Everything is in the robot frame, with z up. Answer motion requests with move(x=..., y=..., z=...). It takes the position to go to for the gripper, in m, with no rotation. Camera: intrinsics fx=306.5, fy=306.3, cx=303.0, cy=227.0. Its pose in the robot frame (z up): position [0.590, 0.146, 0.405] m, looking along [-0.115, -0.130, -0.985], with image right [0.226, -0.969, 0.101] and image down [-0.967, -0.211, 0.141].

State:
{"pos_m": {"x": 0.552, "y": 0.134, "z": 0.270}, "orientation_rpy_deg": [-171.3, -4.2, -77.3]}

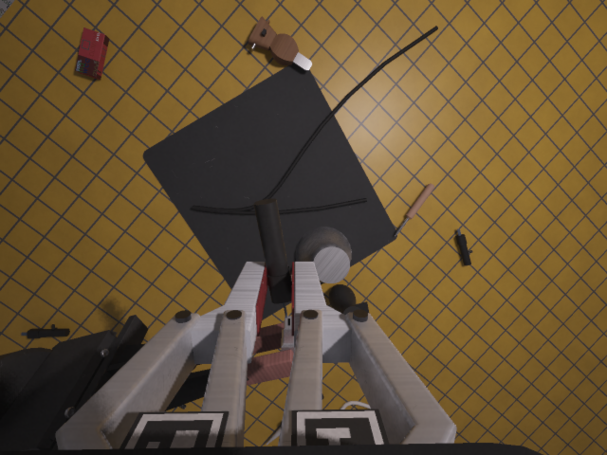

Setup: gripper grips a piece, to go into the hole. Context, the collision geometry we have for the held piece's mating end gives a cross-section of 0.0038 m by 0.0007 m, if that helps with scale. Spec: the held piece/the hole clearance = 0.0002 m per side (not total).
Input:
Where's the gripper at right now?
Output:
{"x": 0.552, "y": 0.134, "z": 0.270}
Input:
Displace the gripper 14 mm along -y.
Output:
move(x=0.552, y=0.120, z=0.270)
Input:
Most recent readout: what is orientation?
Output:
[-171.3, -4.2, -77.3]
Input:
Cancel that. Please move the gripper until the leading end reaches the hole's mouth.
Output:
move(x=0.547, y=0.131, z=0.265)
